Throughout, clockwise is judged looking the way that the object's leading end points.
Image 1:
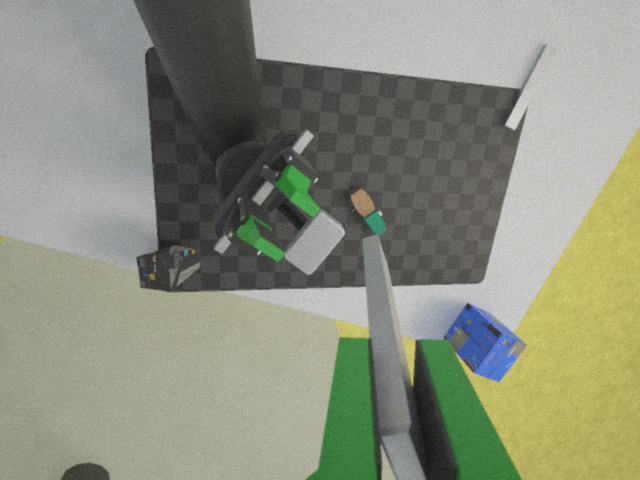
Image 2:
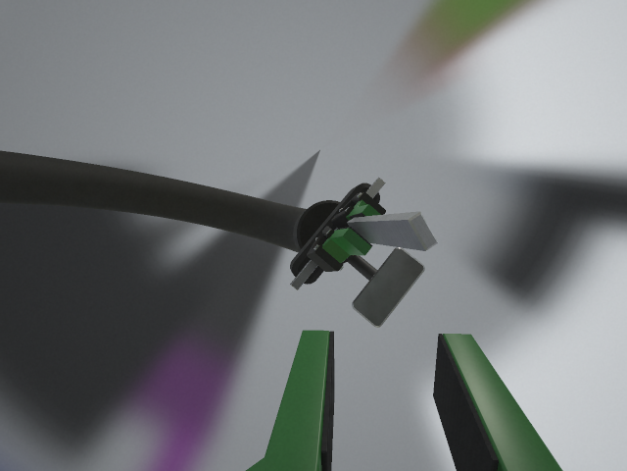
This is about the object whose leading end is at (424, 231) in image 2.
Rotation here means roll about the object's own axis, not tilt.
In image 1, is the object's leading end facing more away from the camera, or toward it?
Away
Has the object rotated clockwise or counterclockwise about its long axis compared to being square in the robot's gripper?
Counterclockwise
